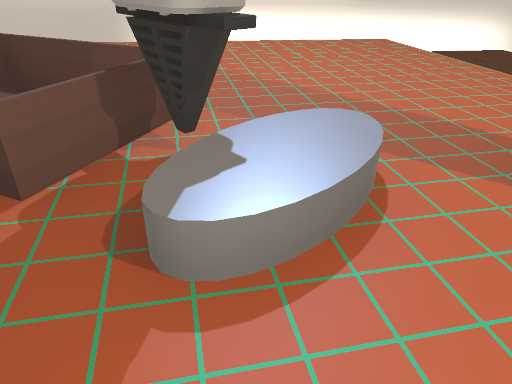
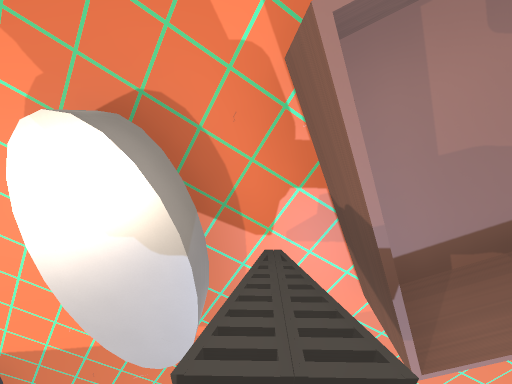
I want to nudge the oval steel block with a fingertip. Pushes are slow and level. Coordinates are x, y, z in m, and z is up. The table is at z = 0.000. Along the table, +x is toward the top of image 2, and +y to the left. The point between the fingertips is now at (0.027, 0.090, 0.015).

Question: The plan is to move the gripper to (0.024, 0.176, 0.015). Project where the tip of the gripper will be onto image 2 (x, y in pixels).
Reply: (128, 258)

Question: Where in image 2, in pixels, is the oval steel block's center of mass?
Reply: (132, 256)

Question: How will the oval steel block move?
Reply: It slides along with almost no turn.
